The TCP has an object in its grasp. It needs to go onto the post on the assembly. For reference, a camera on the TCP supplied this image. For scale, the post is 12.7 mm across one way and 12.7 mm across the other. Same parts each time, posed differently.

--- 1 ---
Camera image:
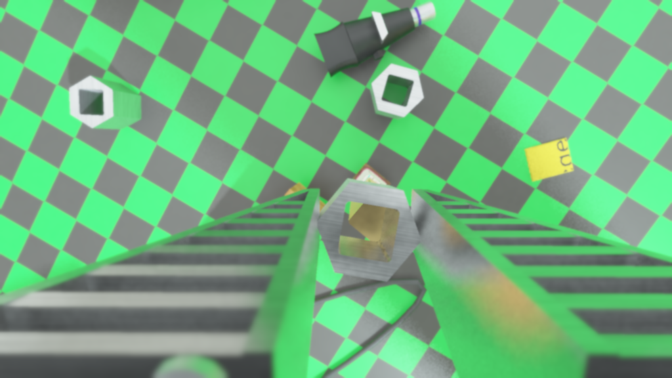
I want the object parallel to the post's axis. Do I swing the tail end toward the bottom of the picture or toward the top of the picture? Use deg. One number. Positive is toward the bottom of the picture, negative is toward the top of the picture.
+4

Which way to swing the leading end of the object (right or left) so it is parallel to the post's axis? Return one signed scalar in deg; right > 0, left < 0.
+3

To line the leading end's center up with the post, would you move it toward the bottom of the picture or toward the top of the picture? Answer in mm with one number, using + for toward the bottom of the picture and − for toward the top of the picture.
+1.5
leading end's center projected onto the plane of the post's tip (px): x=361, y=214

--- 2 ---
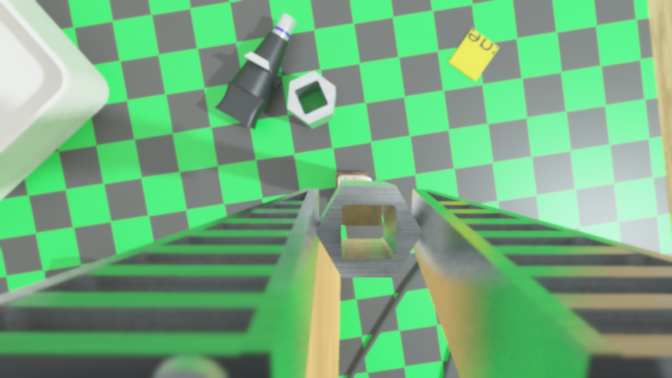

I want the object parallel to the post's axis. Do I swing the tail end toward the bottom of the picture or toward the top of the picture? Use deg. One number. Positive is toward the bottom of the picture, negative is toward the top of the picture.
0

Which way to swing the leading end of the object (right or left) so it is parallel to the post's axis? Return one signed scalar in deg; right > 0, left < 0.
0

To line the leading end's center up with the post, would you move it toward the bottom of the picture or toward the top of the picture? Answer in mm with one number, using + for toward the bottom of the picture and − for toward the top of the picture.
-3.3
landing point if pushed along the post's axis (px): x=361, y=216

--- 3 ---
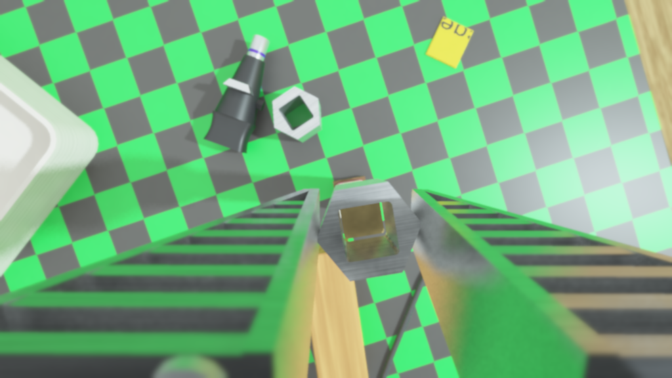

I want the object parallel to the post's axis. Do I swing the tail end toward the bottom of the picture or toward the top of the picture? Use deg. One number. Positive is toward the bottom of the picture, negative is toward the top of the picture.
0

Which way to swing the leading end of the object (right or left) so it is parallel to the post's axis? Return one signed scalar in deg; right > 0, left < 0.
0

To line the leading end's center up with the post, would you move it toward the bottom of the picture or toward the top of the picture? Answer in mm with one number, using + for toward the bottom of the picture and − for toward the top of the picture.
0.0
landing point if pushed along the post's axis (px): x=361, y=216

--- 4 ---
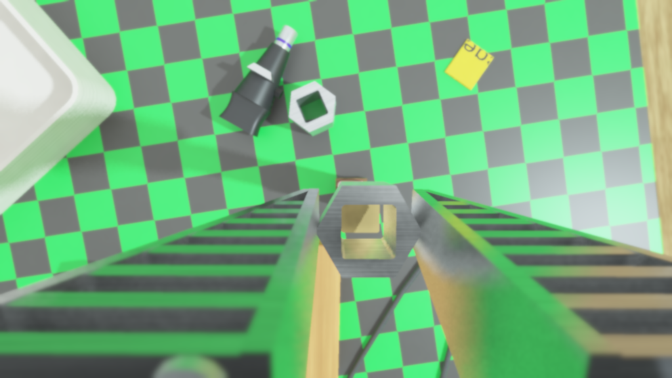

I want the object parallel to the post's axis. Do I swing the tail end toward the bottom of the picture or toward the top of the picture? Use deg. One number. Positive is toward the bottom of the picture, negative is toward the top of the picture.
0

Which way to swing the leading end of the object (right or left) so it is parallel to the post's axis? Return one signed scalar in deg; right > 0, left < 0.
0

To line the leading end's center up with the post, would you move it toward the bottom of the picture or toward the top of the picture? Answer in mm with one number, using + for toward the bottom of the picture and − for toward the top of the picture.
0.0
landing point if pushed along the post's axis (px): x=360, y=213

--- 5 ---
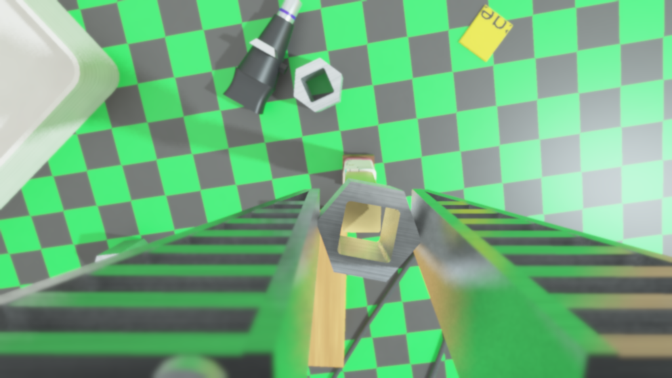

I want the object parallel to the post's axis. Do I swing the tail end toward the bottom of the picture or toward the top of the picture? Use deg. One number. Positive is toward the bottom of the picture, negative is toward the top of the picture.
+8

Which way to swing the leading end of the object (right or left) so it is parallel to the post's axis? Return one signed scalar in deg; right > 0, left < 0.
+2

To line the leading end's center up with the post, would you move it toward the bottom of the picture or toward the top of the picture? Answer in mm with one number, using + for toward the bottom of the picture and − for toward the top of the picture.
+1.7
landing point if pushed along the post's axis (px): x=361, y=209
